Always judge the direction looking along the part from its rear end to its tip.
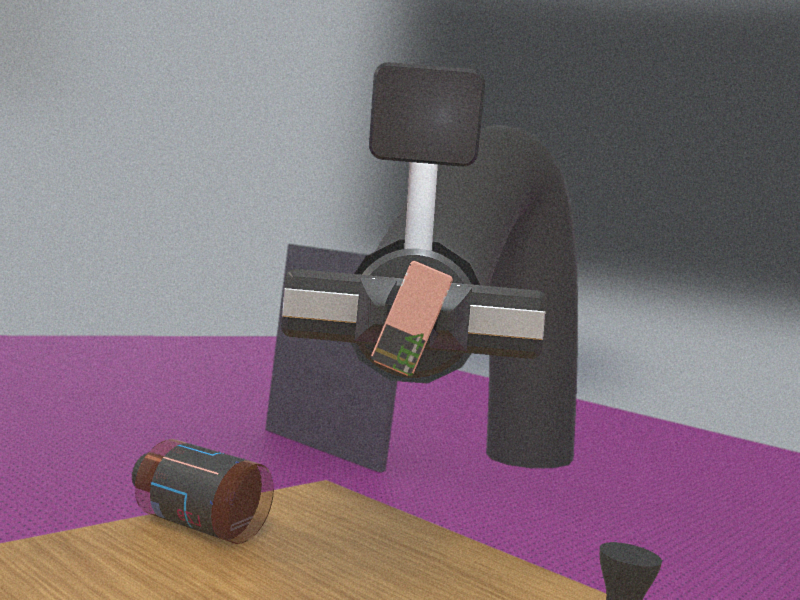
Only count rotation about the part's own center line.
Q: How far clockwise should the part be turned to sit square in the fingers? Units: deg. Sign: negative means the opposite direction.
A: 18

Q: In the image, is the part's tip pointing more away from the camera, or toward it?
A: toward
